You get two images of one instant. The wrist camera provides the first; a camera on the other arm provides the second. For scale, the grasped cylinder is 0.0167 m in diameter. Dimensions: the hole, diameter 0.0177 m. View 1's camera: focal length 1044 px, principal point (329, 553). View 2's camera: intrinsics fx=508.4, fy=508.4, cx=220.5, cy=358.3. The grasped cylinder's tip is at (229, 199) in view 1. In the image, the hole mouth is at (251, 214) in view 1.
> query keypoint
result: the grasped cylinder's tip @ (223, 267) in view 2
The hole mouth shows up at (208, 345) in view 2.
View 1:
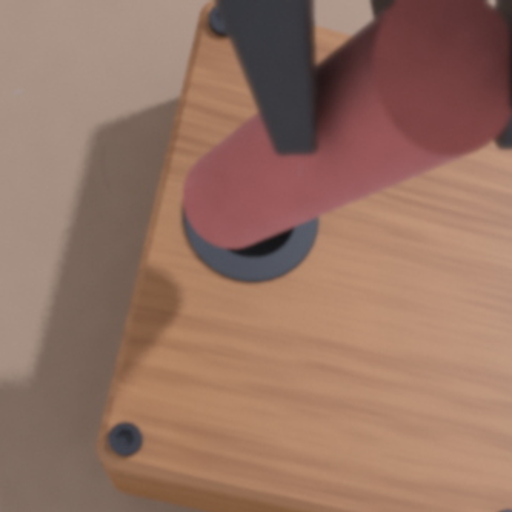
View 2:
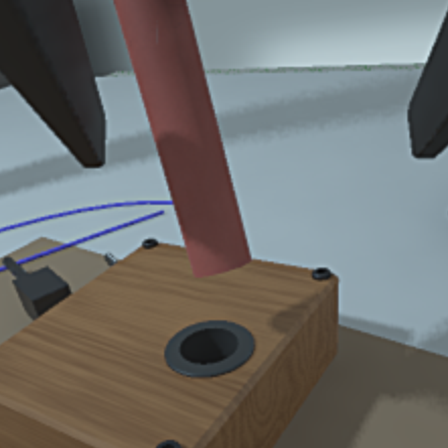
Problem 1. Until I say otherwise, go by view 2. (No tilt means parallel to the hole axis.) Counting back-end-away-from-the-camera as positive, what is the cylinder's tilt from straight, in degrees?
20 degrees
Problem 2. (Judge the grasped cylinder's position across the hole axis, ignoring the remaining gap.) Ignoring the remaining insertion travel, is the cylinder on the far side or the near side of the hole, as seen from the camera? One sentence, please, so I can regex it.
It is on the far side.
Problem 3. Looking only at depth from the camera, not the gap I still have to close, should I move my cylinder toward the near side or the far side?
Toward the near side.
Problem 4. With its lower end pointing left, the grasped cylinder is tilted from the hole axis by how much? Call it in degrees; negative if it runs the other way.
-7
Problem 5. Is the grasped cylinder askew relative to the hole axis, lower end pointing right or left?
right
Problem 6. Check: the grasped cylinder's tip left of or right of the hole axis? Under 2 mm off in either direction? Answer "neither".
right
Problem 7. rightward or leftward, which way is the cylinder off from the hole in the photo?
rightward
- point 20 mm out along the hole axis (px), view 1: (256, 167)
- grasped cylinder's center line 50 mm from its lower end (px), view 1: (331, 139)
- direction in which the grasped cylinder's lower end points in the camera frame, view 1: [-0.36, -0.15, 0.92]
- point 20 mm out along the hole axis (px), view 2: (198, 286)
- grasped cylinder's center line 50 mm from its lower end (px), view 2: (168, 69)
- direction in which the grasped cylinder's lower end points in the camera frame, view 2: [0.27, 0.91, 0.31]
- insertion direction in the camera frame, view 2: [0.13, 0.78, 0.62]
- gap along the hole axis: 22.1 mm
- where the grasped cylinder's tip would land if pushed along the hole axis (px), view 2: (232, 332)
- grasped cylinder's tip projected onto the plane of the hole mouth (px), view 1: (227, 248)
